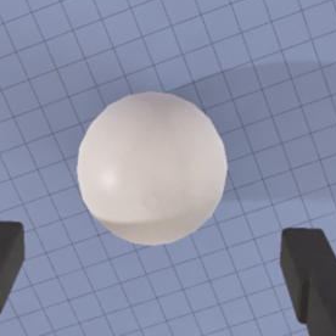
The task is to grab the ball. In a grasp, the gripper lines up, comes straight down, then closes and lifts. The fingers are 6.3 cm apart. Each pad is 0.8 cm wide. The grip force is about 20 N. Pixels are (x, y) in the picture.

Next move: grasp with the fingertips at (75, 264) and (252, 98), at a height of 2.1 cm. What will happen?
It's held firmly, and lifts cleanly.
